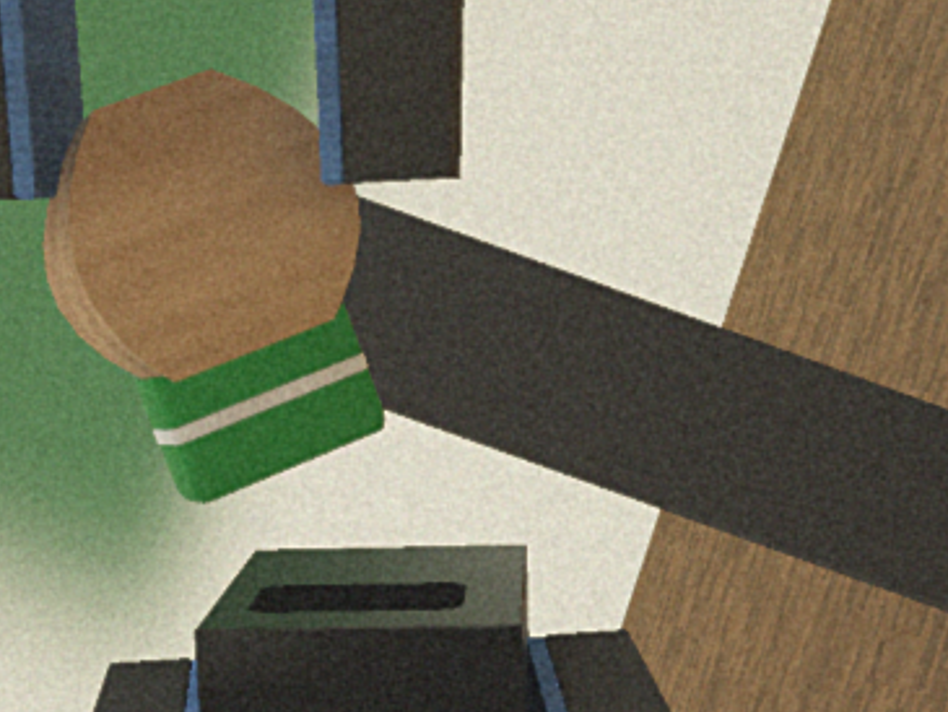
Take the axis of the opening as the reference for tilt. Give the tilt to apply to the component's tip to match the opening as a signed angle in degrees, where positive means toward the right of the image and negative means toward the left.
-18°
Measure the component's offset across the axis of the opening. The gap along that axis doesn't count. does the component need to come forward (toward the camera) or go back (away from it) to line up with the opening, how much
back, 7.9 mm
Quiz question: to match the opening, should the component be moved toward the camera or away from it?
Away from it
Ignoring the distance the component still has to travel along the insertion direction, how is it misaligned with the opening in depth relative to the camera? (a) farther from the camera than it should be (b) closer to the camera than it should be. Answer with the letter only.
b
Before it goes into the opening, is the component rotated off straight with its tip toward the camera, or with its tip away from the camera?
It's rotated with its tip toward the camera.
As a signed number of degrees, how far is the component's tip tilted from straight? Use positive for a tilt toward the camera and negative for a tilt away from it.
+2°
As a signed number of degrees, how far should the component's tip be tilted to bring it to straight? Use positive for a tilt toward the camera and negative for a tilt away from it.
-2°
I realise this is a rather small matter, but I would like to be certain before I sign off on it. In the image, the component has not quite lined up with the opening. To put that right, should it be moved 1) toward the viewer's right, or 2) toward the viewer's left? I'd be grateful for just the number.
1
